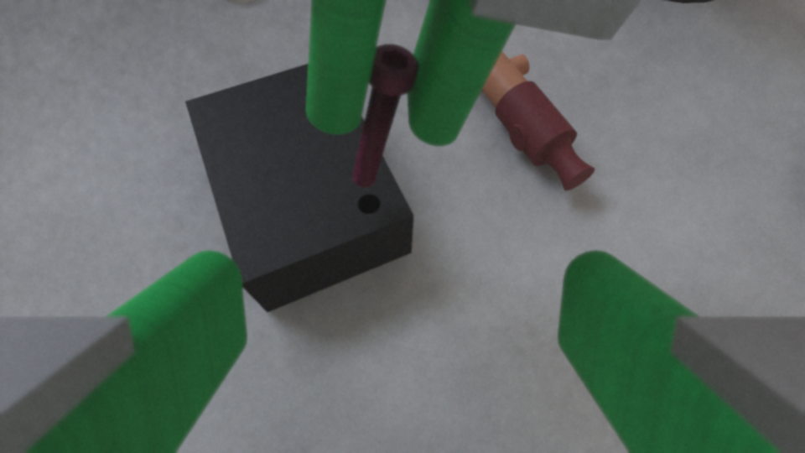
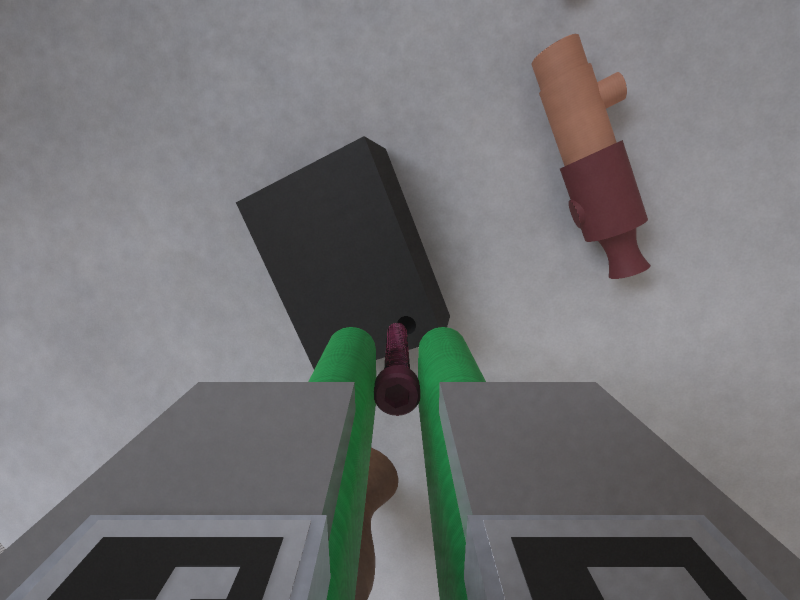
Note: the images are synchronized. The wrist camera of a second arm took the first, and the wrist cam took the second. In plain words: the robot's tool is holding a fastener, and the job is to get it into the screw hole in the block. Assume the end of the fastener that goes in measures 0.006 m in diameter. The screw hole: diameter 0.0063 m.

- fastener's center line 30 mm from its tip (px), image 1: (385, 93)
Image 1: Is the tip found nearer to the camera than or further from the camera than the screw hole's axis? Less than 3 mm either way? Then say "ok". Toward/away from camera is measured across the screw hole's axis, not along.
ok
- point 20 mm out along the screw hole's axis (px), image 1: (363, 161)
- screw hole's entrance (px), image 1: (369, 203)
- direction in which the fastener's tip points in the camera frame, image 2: [0.00, -0.26, 0.97]
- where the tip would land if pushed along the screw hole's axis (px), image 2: (404, 321)
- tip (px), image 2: (397, 331)
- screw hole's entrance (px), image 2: (406, 325)
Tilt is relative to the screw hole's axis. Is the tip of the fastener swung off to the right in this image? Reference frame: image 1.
No.
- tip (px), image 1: (363, 178)
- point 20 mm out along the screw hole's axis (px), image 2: (392, 348)
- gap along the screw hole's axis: 10.7 mm
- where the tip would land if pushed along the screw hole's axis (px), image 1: (366, 199)
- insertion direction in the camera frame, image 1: [-0.01, 0.45, 0.89]
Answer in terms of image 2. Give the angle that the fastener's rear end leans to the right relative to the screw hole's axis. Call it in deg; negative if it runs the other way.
12
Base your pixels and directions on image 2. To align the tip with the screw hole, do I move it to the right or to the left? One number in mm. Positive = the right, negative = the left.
0.7
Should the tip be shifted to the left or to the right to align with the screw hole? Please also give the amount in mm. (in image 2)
right, 0.7 mm
